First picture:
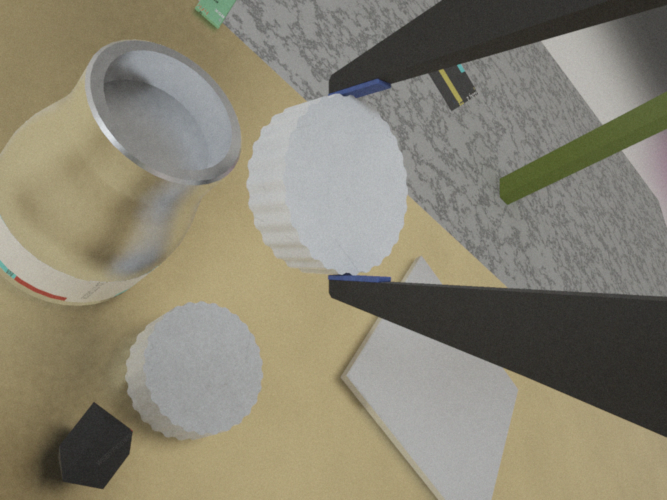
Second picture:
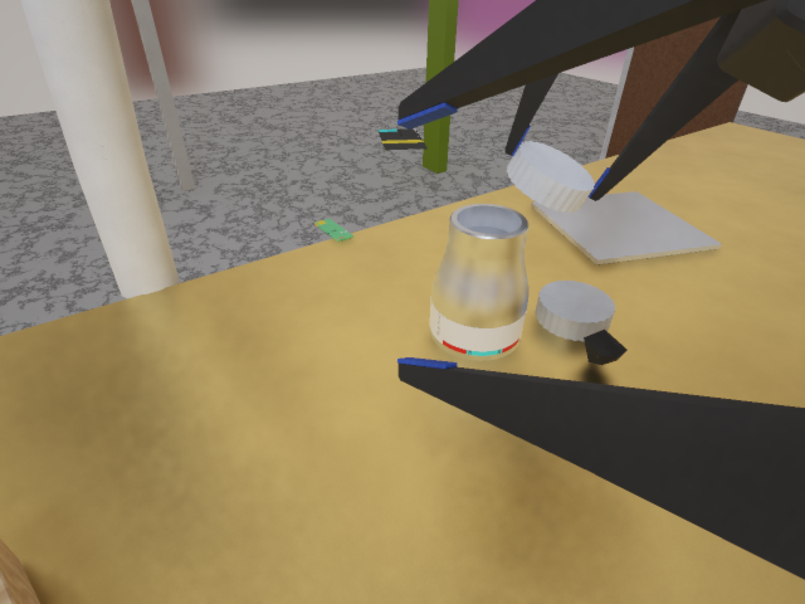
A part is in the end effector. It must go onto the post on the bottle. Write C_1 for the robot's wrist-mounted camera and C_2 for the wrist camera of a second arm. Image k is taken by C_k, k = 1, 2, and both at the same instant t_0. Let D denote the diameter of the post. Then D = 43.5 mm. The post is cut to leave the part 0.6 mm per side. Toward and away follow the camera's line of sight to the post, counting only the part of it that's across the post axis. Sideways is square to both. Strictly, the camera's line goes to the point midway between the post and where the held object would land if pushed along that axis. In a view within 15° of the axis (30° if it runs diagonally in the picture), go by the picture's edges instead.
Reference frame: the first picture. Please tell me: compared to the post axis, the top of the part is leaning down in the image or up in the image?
down
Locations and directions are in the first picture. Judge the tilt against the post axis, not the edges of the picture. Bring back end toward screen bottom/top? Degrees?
Toward screen top, 16°
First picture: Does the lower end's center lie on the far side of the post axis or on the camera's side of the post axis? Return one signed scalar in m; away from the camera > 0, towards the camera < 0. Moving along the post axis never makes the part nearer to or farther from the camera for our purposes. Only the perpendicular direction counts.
0.0120
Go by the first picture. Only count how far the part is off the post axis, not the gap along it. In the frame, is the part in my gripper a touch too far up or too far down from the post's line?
down
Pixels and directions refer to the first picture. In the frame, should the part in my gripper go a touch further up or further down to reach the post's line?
up
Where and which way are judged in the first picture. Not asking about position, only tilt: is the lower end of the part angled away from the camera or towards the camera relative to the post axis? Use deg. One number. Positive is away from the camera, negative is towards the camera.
15
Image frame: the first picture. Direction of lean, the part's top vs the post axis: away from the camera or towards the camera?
towards
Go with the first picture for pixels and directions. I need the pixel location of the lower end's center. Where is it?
[316, 190]
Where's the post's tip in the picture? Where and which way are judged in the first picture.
[173, 109]
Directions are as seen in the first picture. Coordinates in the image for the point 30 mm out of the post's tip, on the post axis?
[235, 36]
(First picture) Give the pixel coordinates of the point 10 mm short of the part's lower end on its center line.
[340, 187]
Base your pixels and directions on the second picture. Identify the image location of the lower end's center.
[543, 186]
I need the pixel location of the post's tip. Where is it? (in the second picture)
[489, 219]
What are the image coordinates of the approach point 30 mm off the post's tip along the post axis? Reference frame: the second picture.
[496, 166]
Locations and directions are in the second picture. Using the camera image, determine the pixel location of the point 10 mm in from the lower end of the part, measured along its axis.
[552, 172]
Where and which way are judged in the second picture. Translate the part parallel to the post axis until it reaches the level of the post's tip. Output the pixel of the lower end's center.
[540, 201]
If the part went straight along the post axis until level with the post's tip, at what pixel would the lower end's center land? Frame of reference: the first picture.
[296, 203]
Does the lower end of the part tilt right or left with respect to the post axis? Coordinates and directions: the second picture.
left
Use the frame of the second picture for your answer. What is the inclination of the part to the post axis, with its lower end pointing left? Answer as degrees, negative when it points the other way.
21
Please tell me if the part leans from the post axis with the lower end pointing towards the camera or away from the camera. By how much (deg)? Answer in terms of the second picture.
3 deg away
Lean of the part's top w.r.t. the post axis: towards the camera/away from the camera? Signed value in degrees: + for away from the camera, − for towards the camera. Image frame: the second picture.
-3
